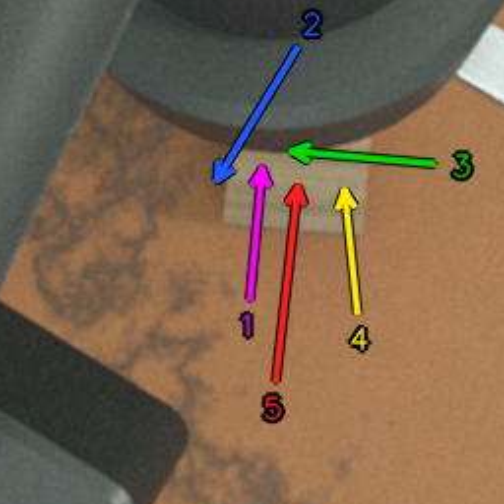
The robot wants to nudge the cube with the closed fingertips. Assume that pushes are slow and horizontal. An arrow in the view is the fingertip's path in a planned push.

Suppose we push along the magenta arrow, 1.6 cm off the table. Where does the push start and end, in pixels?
From (249, 298) to (262, 168)

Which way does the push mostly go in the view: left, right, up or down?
up

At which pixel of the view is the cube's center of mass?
(300, 167)

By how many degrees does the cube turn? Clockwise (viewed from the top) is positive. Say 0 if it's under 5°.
38
